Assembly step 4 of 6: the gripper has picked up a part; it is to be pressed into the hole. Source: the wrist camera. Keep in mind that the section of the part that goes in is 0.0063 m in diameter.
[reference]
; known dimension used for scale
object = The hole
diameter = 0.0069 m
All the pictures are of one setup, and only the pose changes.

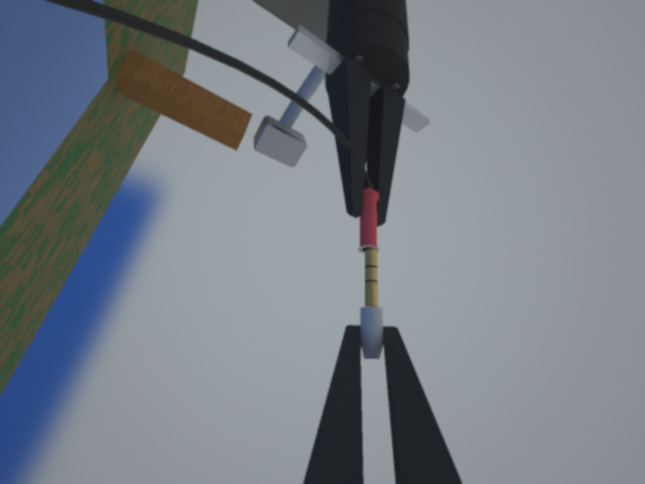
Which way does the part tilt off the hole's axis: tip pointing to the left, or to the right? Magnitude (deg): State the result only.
0 degrees
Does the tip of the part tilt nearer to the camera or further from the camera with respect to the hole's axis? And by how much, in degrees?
nearer, 3 degrees
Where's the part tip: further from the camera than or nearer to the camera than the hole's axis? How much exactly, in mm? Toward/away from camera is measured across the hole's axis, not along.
nearer, 7.3 mm
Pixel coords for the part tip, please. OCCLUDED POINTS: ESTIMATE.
(370, 250)
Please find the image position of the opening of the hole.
(368, 249)
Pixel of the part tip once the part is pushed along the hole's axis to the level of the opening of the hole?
(370, 243)

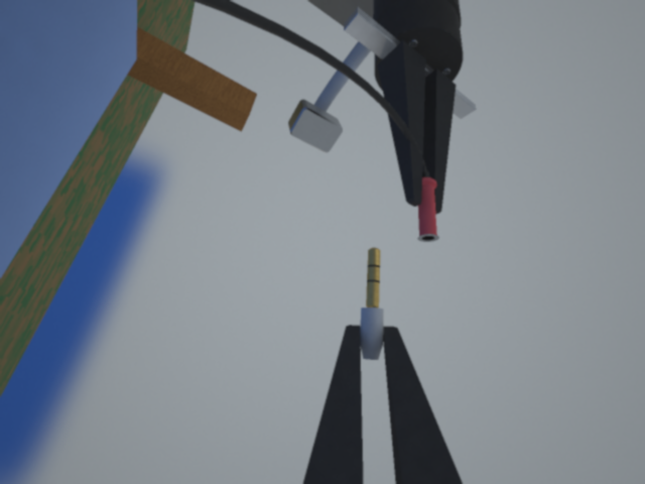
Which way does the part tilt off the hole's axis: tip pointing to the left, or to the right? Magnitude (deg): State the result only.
right, 2 degrees
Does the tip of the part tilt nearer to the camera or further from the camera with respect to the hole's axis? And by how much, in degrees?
nearer, 4 degrees
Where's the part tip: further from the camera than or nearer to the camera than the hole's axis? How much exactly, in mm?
nearer, 17.1 mm
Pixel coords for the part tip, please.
(374, 248)
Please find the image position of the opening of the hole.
(428, 238)
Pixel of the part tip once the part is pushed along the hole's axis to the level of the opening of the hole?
(374, 227)

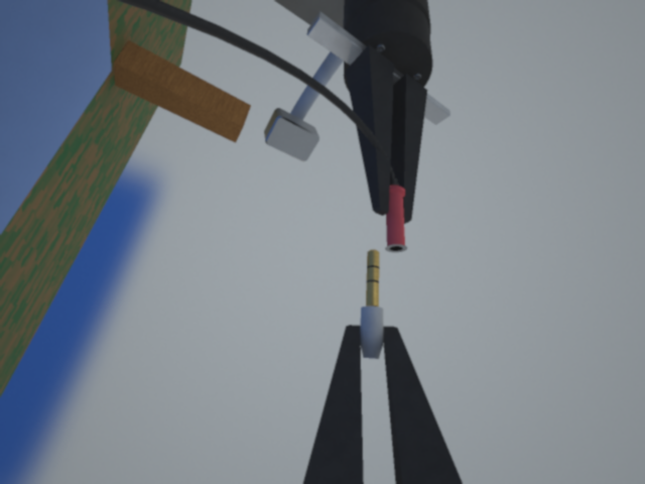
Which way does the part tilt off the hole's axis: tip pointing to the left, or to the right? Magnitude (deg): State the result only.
right, 2 degrees
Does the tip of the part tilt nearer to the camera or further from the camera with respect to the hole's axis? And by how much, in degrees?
0 degrees
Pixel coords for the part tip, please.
(373, 251)
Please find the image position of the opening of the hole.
(396, 248)
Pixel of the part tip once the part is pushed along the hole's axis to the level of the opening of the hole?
(373, 247)

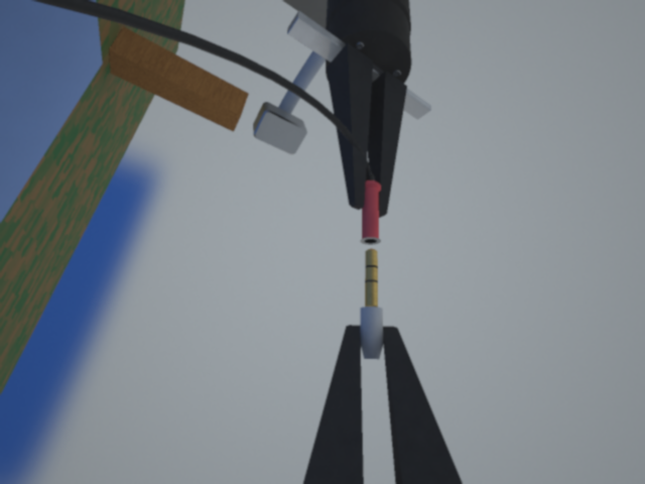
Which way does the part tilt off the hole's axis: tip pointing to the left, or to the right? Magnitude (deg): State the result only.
0 degrees
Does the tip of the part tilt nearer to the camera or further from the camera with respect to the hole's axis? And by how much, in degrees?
0 degrees
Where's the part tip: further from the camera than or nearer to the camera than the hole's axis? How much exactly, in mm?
nearer, 8.9 mm
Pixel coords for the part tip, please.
(371, 250)
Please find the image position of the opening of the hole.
(370, 241)
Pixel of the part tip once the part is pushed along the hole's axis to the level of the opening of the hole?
(371, 234)

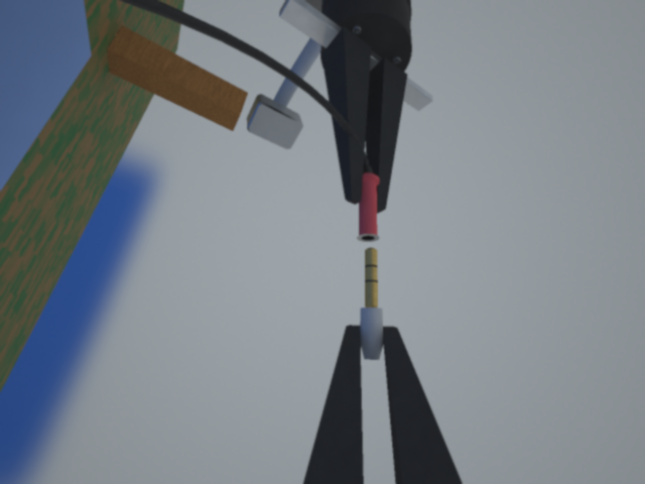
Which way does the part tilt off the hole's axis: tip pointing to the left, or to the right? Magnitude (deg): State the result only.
0 degrees
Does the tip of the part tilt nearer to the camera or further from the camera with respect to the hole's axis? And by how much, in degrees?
nearer, 4 degrees
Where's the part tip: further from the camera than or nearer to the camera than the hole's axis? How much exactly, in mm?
further, 1.4 mm
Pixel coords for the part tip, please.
(371, 248)
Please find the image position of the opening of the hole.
(368, 238)
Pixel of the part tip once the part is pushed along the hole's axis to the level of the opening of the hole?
(370, 239)

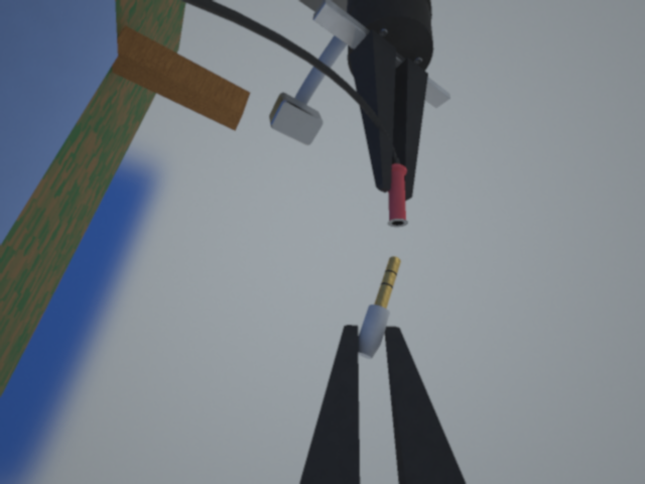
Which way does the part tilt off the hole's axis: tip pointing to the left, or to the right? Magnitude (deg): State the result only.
right, 17 degrees
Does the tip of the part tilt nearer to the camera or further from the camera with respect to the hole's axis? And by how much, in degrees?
further, 12 degrees
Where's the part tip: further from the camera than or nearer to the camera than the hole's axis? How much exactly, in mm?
nearer, 2.7 mm
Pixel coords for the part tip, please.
(395, 258)
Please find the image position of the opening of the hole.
(397, 223)
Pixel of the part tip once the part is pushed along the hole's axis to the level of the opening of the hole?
(394, 221)

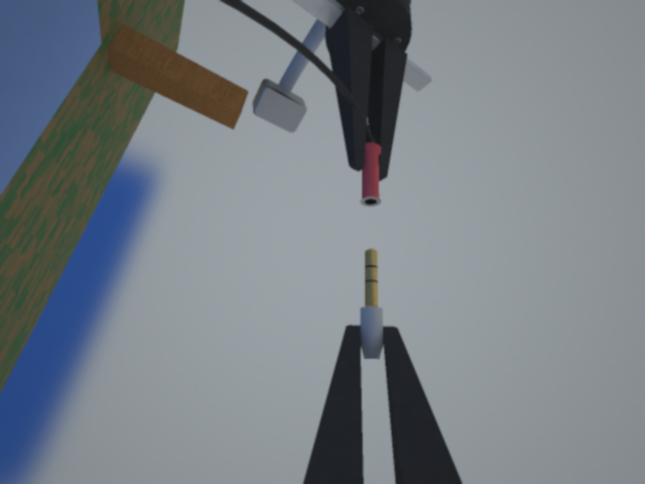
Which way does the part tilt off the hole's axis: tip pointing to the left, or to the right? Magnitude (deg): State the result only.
0 degrees
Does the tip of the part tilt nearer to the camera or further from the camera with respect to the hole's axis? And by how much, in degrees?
0 degrees
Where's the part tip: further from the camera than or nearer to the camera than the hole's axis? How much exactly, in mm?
0.0 mm
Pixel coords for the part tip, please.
(370, 250)
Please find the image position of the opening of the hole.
(370, 201)
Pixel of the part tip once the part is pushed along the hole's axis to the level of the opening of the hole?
(370, 201)

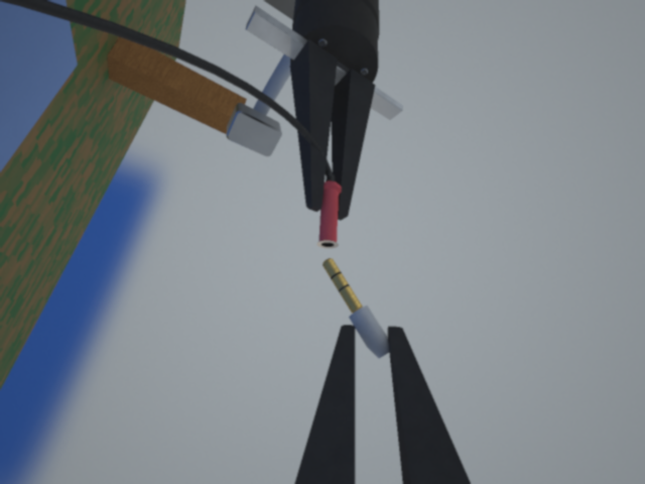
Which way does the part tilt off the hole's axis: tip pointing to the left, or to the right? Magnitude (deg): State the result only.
left, 33 degrees
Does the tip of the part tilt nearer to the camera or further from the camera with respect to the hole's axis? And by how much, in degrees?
further, 1 degree
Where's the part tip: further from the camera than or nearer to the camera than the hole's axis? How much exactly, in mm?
further, 0.1 mm
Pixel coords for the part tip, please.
(326, 260)
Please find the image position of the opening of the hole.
(327, 244)
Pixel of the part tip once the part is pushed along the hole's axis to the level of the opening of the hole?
(327, 244)
